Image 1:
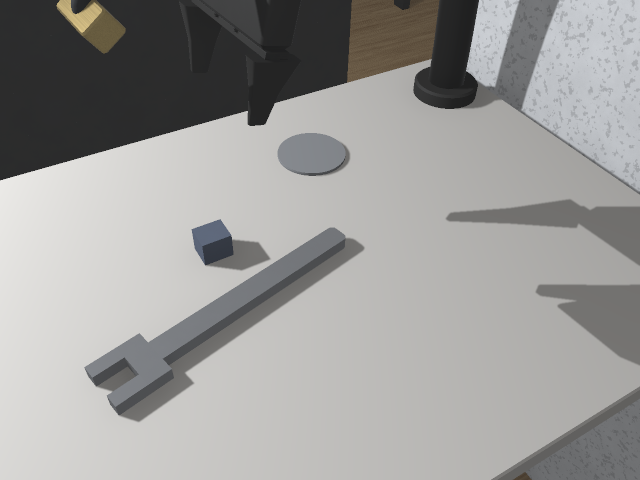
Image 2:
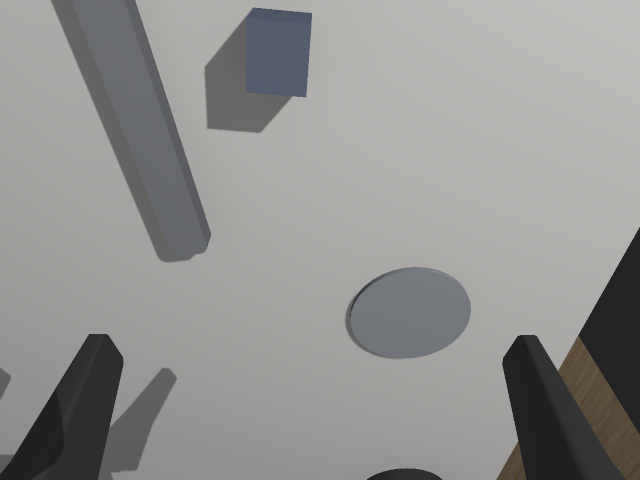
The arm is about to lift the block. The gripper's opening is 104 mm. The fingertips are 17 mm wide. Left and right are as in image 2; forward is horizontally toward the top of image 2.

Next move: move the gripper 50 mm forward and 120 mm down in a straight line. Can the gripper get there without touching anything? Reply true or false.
true
